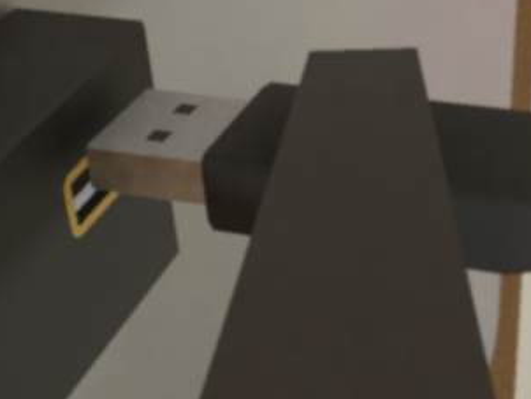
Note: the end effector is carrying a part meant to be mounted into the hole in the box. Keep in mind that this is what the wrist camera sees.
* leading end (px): (119, 136)
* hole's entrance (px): (106, 171)
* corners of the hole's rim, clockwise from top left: (133, 118), (139, 159), (77, 228), (69, 184)
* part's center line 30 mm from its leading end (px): (431, 177)
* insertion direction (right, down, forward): [-0.95, -0.11, 0.28]
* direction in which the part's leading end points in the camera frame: [-0.95, -0.11, 0.28]
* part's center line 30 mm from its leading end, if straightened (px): (431, 177)
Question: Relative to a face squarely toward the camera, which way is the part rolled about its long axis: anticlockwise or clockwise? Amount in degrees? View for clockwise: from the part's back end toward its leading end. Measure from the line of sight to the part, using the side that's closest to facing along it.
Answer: anticlockwise, 32°
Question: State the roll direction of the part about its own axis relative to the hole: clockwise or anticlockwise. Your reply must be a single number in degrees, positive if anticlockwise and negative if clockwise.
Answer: -2
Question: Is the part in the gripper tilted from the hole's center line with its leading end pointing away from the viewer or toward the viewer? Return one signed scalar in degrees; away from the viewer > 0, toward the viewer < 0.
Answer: 0
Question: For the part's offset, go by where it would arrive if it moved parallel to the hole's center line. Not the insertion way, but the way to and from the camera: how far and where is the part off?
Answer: 2.7 mm too close to the camera
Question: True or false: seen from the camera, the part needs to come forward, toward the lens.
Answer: False
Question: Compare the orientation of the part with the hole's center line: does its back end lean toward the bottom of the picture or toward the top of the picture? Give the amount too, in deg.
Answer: 0°
